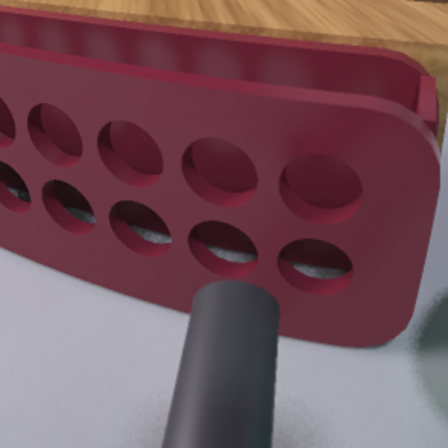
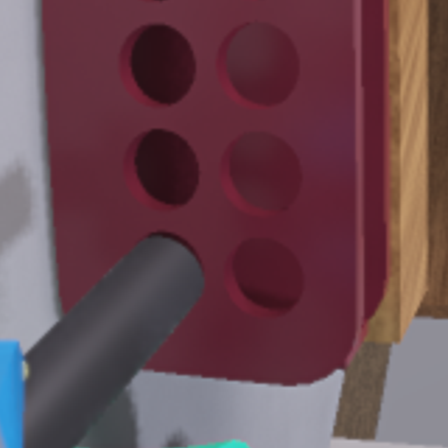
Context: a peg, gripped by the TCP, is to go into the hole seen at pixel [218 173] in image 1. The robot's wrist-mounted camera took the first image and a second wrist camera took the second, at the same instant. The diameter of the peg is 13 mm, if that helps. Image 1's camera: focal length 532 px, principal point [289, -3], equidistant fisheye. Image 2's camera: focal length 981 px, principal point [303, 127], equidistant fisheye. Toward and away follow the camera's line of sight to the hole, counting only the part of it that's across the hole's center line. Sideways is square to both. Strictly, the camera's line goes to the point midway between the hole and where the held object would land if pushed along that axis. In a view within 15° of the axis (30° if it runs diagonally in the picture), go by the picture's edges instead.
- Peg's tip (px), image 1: [236, 308]
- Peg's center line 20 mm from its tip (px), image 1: [220, 421]
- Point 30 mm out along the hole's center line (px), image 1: [143, 278]
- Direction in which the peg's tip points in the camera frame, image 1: [0.03, -0.31, 0.95]
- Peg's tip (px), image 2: [166, 273]
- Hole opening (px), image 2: [260, 174]
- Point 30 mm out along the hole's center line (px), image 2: [195, 214]
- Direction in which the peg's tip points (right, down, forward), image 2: [0.33, -0.36, 0.88]
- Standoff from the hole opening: 0.024 m
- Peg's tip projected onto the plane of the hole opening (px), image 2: [219, 235]
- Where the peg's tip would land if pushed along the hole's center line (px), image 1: [278, 218]
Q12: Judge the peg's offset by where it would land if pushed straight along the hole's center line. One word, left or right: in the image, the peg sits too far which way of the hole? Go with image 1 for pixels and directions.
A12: right
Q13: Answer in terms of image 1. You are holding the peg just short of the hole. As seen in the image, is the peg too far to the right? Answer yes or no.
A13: Yes
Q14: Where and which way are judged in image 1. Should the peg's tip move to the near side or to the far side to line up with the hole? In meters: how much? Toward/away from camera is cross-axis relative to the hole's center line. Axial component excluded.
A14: Near side, 0.003 m
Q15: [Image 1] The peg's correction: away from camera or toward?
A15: Toward the camera.
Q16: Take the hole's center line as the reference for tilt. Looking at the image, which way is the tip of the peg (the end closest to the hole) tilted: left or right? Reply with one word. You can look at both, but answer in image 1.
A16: left
